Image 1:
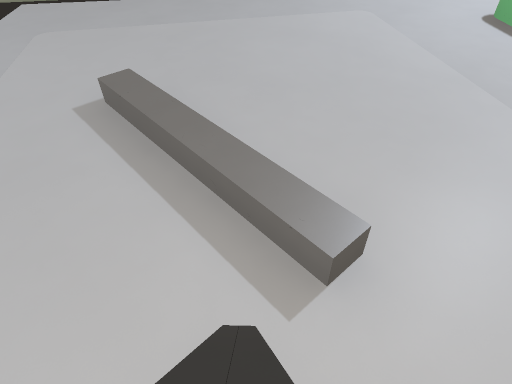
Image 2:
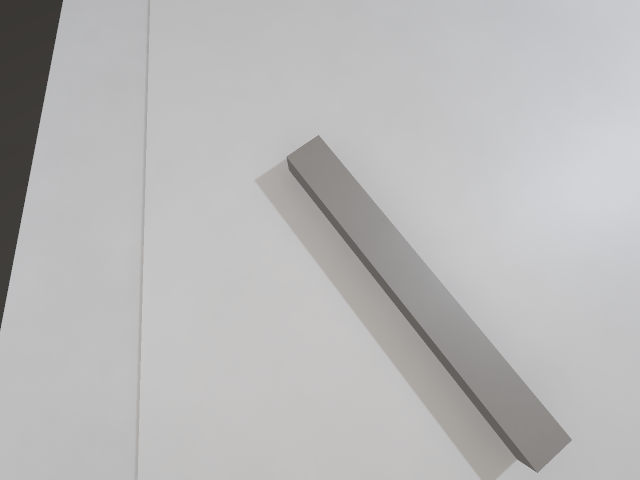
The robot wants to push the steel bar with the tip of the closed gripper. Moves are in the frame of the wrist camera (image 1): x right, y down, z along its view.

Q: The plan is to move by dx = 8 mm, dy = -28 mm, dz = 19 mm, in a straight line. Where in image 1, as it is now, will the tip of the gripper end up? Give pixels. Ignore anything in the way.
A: (260, 249)

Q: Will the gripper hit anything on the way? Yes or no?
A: No

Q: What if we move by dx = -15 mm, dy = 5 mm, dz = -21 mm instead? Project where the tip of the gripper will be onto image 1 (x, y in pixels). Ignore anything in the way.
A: (188, 372)

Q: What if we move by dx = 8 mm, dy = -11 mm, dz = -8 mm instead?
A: (260, 307)

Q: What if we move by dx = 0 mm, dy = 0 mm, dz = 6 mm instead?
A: (239, 324)
